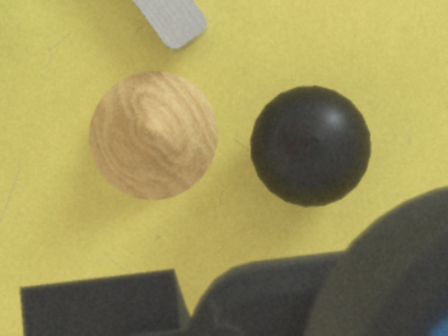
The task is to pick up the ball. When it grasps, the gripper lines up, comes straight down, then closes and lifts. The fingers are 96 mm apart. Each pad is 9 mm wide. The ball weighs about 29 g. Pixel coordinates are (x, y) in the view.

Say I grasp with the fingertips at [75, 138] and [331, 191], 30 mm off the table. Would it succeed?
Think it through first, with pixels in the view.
Way in: a finger hits the ball at [337, 176].
Answer: No
